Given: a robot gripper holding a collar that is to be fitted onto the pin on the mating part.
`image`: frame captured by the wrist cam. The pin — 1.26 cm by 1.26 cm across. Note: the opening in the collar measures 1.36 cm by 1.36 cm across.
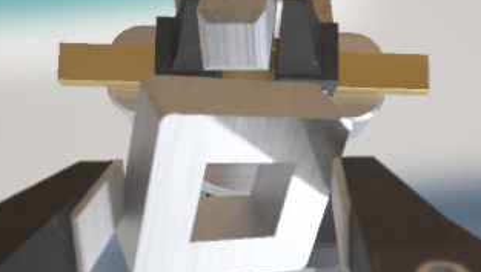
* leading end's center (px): x=218, y=160
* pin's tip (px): x=232, y=45
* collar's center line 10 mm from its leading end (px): x=240, y=197
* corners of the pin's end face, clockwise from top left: x=207, y=23, x=254, y=24, x=257, y=65, x=211, y=65
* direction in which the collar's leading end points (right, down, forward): [-0.43, -0.56, 0.71]
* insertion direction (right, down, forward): [-0.01, -0.62, 0.78]
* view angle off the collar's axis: 39 degrees
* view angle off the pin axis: 29 degrees
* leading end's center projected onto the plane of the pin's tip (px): x=237, y=55
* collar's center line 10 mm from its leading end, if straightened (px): x=210, y=202
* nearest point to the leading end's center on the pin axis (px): x=212, y=148
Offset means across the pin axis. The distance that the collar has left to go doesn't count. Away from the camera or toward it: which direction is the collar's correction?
Toward the camera.
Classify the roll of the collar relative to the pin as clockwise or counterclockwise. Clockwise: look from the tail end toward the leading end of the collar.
clockwise
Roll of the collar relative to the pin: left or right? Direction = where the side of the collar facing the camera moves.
right
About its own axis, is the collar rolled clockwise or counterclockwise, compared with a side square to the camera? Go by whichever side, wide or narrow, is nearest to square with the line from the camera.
clockwise
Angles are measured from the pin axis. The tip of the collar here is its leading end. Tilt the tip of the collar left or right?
Right
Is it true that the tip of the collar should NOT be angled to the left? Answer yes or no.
yes
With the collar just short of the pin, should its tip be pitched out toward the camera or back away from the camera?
Out toward the camera
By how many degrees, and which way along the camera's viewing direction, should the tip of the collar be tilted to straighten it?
7° toward the camera
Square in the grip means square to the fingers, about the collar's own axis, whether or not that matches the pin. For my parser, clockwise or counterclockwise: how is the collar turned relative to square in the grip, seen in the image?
clockwise
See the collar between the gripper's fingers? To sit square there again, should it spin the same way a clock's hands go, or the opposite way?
It should spin the opposite way to a clock's hands, by 17°.
